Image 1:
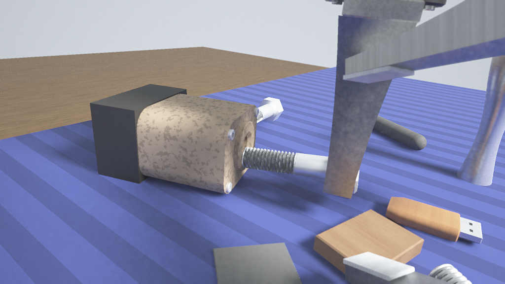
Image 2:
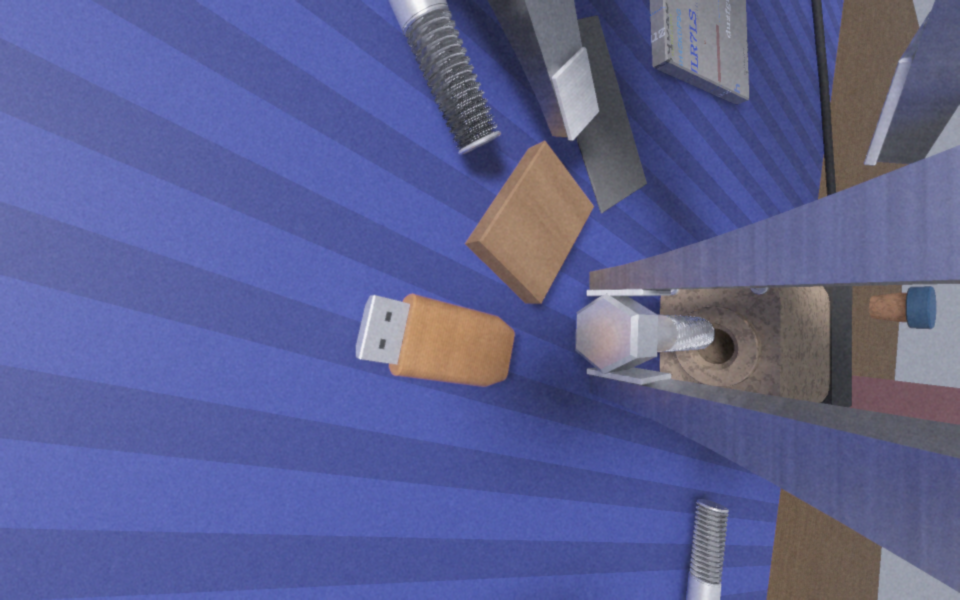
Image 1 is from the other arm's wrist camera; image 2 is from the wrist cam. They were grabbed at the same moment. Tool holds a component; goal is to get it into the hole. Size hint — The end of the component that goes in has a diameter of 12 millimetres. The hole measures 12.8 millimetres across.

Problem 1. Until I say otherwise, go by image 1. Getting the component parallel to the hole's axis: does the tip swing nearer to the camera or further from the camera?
nearer

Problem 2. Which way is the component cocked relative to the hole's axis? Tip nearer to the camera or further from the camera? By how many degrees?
4.1° further

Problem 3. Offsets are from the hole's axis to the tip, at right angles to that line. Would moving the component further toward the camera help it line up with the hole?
No

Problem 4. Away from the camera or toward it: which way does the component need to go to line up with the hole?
away

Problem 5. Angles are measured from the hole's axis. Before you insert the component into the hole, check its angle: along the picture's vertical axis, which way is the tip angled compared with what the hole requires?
Down
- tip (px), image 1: (245, 157)
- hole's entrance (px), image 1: (247, 146)
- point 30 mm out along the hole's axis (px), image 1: (300, 156)
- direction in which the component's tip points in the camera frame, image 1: [-0.94, -0.11, 0.32]
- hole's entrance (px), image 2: (712, 346)
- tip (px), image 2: (697, 332)
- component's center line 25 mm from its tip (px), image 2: (664, 333)
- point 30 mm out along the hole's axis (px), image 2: (664, 351)
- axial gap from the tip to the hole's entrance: 0.7 mm
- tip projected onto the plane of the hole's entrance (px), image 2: (698, 332)
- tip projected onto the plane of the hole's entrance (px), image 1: (243, 157)
